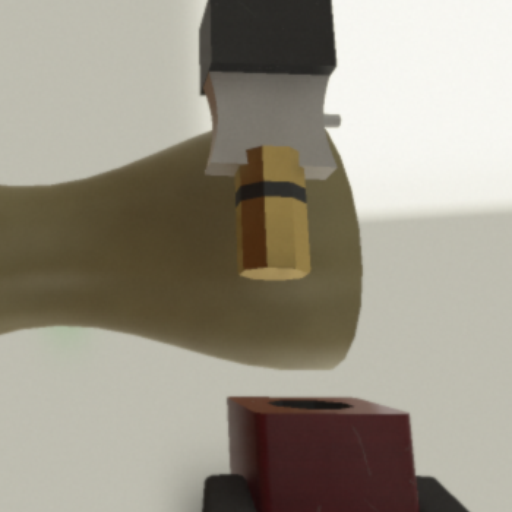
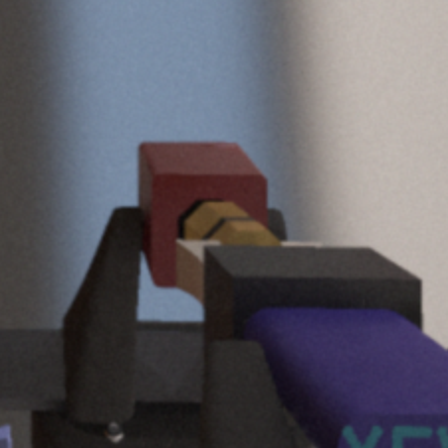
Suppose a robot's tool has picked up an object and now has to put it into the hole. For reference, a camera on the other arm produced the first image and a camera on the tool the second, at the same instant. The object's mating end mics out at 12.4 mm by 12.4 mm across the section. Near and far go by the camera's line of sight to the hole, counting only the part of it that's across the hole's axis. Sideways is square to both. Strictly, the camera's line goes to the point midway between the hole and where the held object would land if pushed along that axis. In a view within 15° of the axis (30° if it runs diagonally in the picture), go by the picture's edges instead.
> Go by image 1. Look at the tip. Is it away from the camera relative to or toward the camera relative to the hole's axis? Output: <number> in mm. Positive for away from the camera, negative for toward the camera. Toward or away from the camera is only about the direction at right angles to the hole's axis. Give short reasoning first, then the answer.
Image 1: tip at [273, 274], hole at [310, 404]
Image 2: tip at [217, 235], hole at [209, 231]
Let g be the gap along the axis, d the offset away from image 1's camera, and s the offset to the right in image 1
s ≈ -4.8 mm
In image 1 it looks 23.0 mm out along the axis: 0.99 g + 0.1 d = 23.0
In image 2 it looks 1.3 mm out along the axis: 0.38 g - 0.66 d + 0.65 s = 1.3
Solving: g = 22.6 mm, d = 6.3 mm
So: 6.3
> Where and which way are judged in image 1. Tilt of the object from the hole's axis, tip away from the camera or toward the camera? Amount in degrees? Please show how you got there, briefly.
If it were straight, the object would be seen about 93° from end-on
It's seen about 101° from end-on
Its tail end leans 101 - 93 = 8° away from the camera, so its tip points toward the camera
So: Toward, 8°
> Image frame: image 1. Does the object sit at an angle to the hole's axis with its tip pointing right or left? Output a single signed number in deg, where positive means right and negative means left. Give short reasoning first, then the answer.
Tip at [273, 274]
50 mm back along its center line: [262, 39]
If it were straight, that would be at [258, 26]
The difference has a component of 3.4 px right
At about 5.01 px/mm, that's 3.4 / 5.01 = 0.7 mm
Its tail end leans asin(0.7 / 50) = 1° that way, so its tip points left
So: -1
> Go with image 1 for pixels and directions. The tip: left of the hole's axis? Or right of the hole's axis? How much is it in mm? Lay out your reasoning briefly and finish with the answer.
Tip at [273, 274], hole at [310, 404]
Gap along the axis ≈ 22.5 mm
Pushed straight in, it lands at [281, 399]
Its miss has a component of 28.5 px left
Scale that way ≈ 5.96 px/mm
Offset = 28.5 / 5.96 = 4.8 mm
So: Left, 4.8 mm
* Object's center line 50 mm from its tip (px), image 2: [310, 324]
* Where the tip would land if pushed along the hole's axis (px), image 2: [196, 196]
